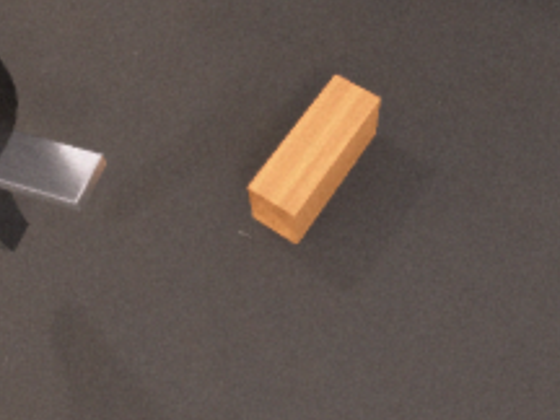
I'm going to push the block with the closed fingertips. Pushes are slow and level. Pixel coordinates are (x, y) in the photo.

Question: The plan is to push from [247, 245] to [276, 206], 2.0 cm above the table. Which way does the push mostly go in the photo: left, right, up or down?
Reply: up

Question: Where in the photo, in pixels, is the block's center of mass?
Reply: [316, 158]

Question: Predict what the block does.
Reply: It slides along with almost no turn.
